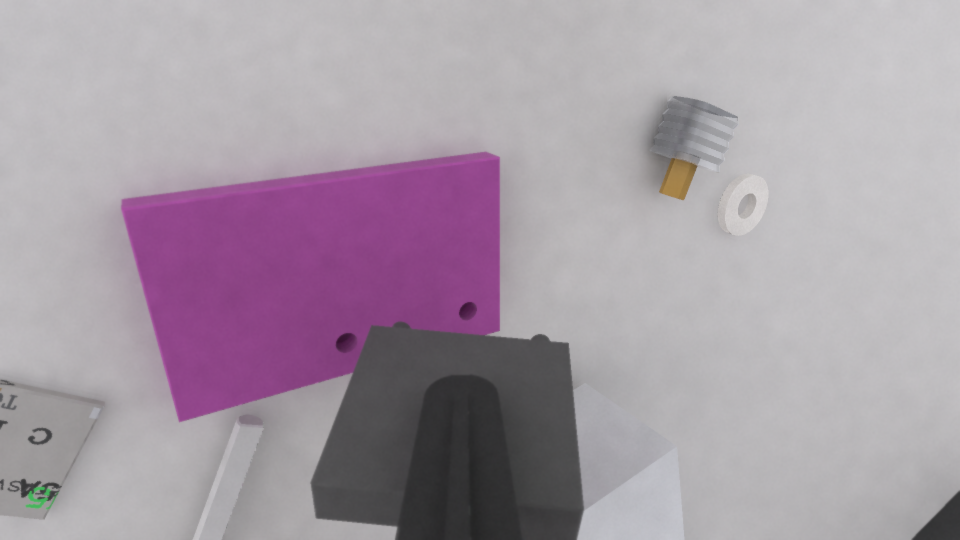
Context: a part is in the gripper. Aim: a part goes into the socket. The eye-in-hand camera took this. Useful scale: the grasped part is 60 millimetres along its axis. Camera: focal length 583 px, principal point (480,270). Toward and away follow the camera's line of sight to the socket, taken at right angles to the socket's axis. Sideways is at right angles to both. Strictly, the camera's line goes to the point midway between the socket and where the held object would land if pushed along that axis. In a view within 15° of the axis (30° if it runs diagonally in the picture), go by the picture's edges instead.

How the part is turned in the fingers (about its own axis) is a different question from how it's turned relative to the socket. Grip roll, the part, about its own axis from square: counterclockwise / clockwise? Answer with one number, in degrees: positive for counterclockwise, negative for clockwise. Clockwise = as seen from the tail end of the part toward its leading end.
-5
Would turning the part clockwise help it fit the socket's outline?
No.
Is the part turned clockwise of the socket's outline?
Yes.
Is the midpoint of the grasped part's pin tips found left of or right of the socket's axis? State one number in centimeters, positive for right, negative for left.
1.13
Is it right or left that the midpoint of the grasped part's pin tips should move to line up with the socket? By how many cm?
Left, 1.13 cm
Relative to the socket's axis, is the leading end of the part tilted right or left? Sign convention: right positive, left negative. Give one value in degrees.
31
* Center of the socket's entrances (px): (410,326)
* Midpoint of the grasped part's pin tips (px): (470,334)
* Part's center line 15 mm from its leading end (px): (466,368)
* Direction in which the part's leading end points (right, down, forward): [0.07, -0.52, 0.85]
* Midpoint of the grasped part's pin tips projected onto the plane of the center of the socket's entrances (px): (443,308)
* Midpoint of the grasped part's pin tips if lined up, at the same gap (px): (435,354)
